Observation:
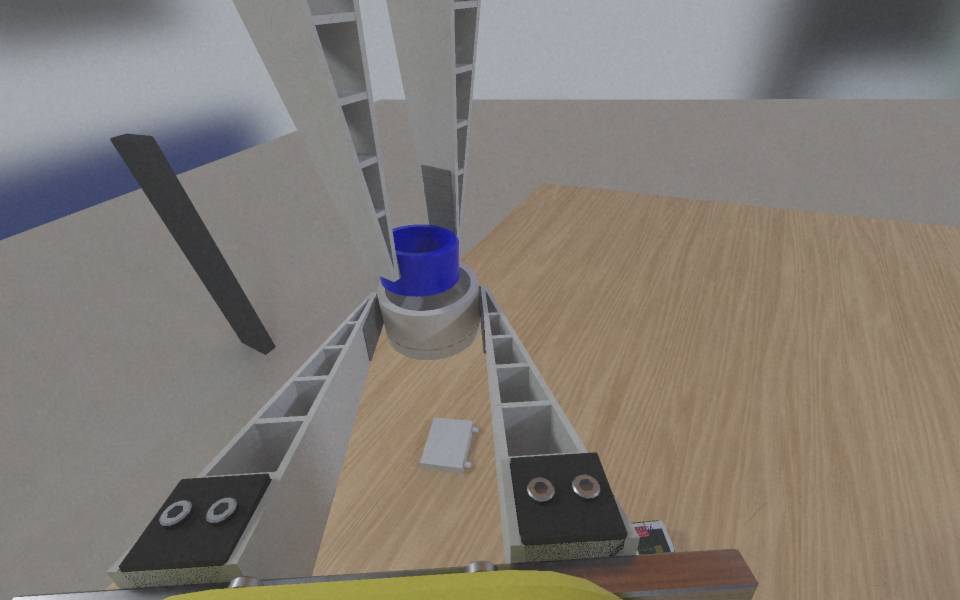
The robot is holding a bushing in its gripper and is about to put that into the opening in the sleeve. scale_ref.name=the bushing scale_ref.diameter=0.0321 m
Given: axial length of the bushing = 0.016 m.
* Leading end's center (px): [420, 276]
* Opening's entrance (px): [427, 284]
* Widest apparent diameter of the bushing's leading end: 79 px
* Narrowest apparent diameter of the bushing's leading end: 38 px
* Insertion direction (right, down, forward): [0.05, 0.80, 0.60]
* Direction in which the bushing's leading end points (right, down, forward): [-0.02, 0.85, 0.53]
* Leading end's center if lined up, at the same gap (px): [426, 277]
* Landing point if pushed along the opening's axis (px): [421, 283]
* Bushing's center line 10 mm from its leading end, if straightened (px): [416, 255]
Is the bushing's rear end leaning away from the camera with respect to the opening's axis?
Yes
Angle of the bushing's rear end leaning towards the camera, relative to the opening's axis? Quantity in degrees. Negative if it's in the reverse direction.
-4
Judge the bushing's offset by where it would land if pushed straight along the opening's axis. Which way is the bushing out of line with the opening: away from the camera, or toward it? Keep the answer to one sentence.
It is out of line away from the camera.
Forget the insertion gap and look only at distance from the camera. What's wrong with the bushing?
Too far from the camera.
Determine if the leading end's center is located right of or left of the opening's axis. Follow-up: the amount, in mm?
2.7 mm left
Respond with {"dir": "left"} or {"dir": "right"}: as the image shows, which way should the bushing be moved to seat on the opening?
{"dir": "right"}
